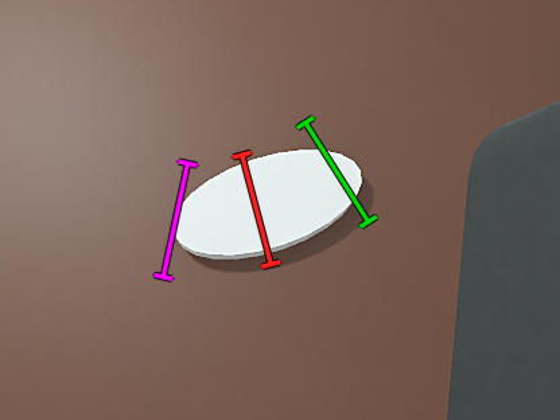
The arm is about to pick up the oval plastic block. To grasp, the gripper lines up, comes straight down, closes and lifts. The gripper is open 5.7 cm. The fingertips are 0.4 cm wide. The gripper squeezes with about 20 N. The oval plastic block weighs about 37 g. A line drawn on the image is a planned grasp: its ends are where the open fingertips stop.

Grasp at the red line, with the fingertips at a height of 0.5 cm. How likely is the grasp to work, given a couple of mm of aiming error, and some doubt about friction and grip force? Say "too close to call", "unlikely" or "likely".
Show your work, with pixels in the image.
Open fingertips: [241, 154] and [271, 264]
Way in: clear.
The fingers overlap it by 0.7 cm from their tips.
Width at the pads: 4.3 cm
Once gripped, the pads press on it about 5° from head-on.
Weight: about 37 g
Center of mass: [268, 204], 0.6 cm horizontally from the middle of where it's gripped
The pads can hold that.
Answer: likely
